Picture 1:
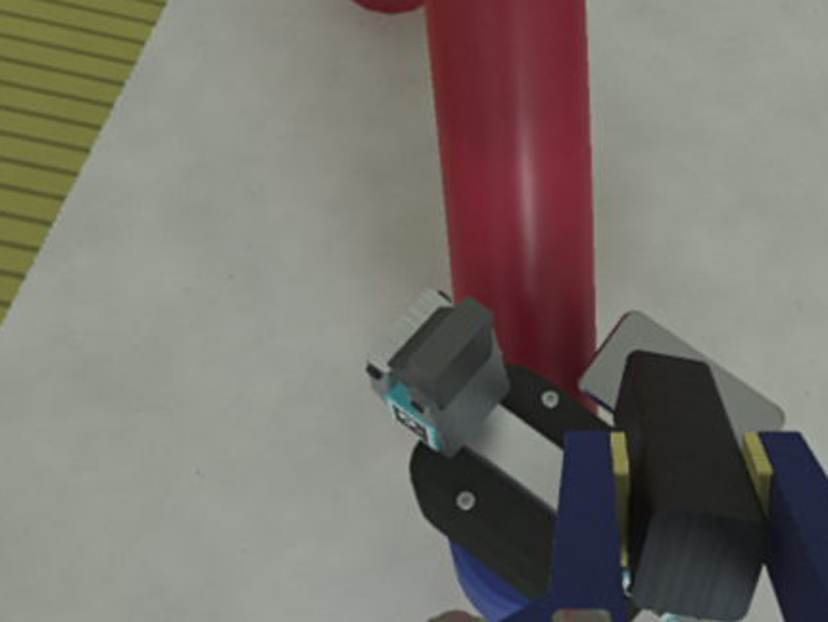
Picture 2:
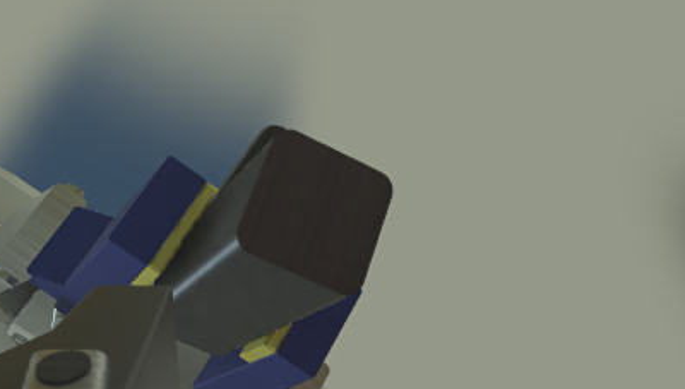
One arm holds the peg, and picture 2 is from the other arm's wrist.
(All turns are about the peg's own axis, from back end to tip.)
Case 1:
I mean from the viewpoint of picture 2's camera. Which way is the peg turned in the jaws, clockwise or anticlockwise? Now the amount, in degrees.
Anticlockwise, 11°
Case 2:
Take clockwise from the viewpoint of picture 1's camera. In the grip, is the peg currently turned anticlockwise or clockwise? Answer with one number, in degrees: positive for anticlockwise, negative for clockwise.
-11
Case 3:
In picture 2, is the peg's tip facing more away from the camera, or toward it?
Toward
